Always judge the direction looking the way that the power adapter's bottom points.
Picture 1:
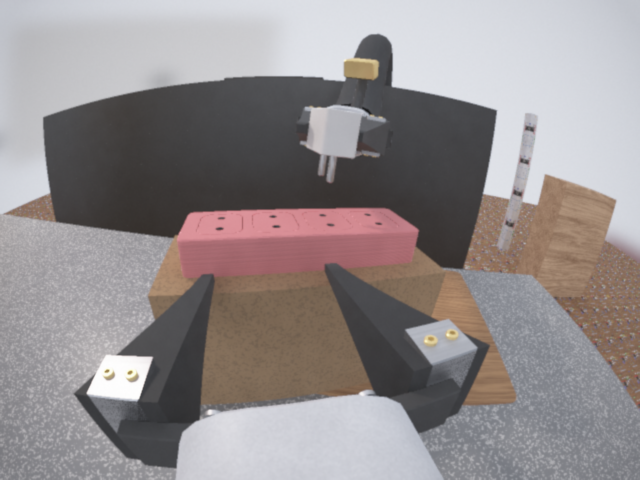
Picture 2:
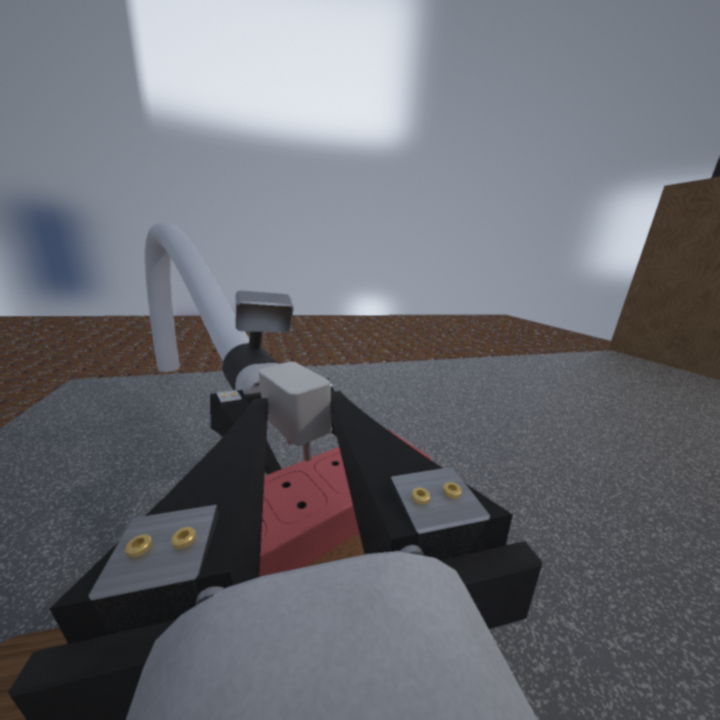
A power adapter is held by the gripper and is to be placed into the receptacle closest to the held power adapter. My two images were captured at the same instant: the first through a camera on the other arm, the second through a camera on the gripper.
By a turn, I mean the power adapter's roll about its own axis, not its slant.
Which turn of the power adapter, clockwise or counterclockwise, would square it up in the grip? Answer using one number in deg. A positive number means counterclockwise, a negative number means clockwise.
-27

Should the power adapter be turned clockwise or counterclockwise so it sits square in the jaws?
Clockwise
